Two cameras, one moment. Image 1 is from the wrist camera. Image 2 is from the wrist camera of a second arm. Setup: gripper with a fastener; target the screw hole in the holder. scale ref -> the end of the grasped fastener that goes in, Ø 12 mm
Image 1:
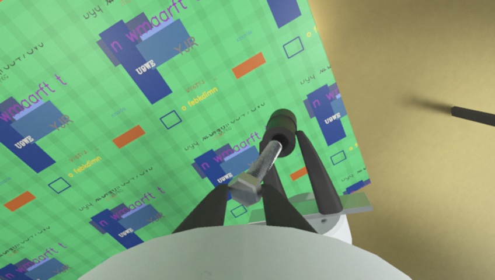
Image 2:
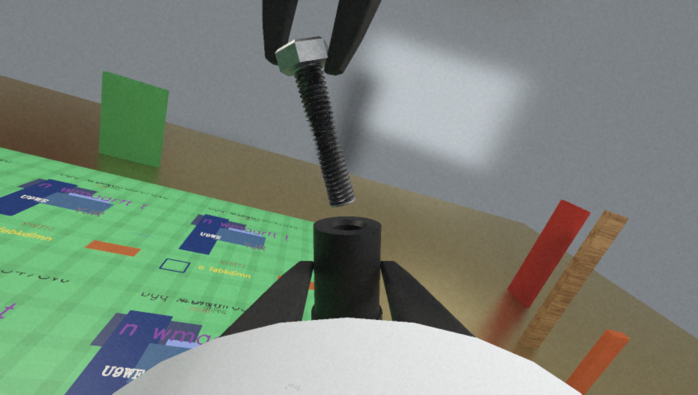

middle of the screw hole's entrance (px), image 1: (278, 142)
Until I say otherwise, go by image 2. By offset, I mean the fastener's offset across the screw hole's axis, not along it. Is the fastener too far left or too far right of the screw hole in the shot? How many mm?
Left, 2.0 mm
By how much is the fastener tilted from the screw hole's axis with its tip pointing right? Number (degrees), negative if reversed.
14.4
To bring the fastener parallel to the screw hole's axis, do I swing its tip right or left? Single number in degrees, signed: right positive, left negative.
-14.4
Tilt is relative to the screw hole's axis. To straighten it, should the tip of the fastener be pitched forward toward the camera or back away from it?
The tip should be pitched forward toward the camera.
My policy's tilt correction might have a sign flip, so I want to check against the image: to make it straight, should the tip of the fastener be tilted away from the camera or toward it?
The tip should be tilted toward the camera.
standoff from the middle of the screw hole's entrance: 9.5 mm
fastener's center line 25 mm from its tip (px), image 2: (327, 145)
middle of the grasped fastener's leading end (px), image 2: (342, 202)
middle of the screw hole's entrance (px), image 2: (347, 224)
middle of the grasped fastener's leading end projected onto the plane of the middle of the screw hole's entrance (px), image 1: (276, 142)
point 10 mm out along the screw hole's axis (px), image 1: (277, 146)
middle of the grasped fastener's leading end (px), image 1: (275, 146)
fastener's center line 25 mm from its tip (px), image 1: (264, 161)
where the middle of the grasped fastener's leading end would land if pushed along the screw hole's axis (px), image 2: (342, 224)
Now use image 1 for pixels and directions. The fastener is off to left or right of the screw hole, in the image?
Left
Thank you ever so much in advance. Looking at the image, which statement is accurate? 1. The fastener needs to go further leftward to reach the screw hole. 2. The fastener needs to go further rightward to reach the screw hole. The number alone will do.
2
